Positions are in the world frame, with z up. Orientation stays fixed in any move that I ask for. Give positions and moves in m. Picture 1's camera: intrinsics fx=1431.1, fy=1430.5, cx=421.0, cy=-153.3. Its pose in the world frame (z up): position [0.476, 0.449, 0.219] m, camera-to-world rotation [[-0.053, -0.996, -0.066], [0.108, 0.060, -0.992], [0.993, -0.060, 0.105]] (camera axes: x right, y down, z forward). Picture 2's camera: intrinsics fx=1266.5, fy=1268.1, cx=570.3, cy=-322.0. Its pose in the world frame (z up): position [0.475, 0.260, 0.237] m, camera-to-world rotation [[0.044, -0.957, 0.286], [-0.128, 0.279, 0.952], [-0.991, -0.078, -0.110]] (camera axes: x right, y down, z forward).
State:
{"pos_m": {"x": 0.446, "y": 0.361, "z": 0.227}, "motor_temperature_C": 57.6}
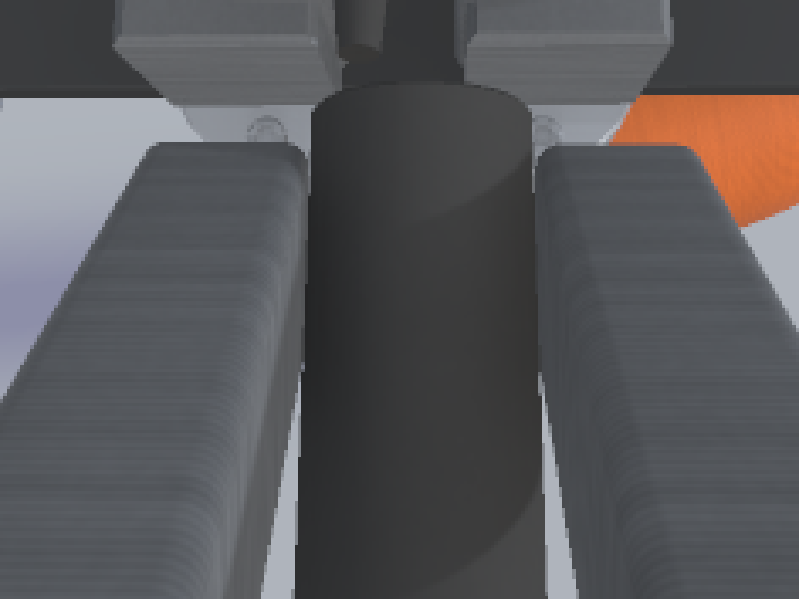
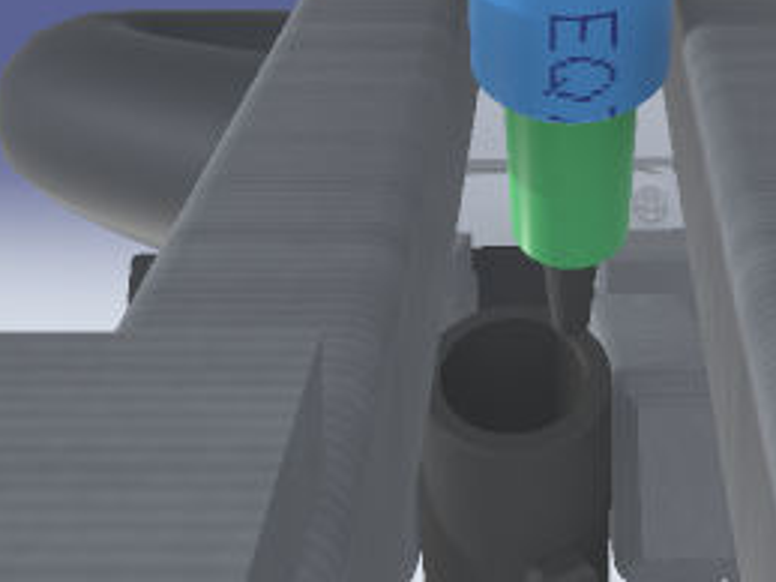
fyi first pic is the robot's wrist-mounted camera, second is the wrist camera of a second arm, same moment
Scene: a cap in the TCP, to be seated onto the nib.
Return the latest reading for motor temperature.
57.6 C

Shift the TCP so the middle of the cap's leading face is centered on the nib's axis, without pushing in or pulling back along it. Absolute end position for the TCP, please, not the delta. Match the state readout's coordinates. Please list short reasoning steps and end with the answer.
Now at {"x": 0.446, "y": 0.361, "z": 0.227}
Move by {"x": 0.001, "y": 0.001, "z": -0.004}
x: 0.446 + 0.001 = 0.447
y: 0.361 + 0.001 = 0.362
z: 0.227 - 0.004 = 0.223
=> {"x": 0.447, "y": 0.362, "z": 0.223}
